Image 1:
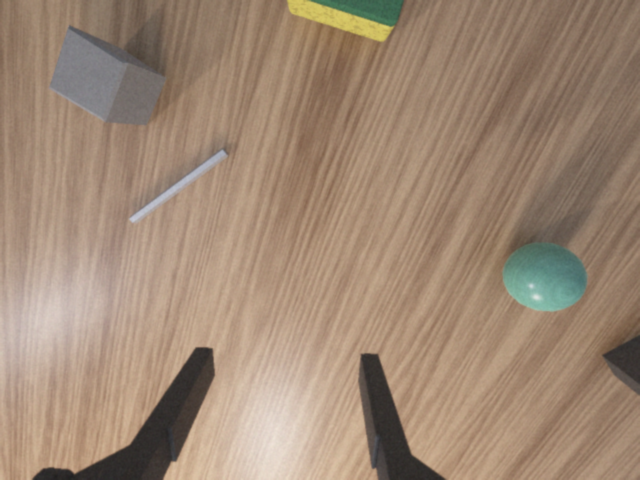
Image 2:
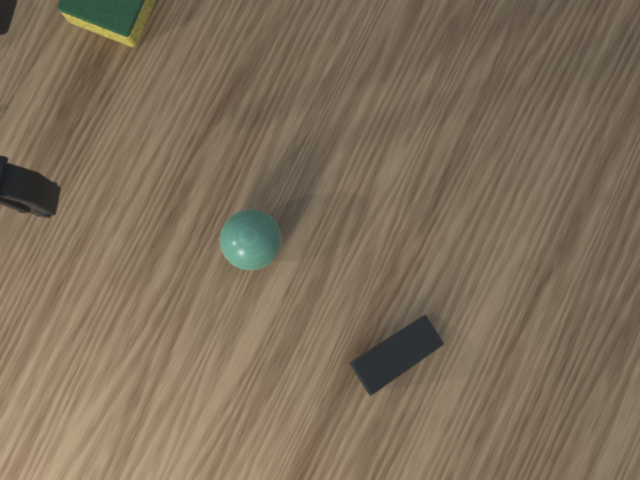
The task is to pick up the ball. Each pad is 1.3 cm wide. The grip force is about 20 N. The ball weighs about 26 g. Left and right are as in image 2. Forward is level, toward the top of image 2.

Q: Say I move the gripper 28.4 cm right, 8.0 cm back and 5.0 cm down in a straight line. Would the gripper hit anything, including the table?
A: No
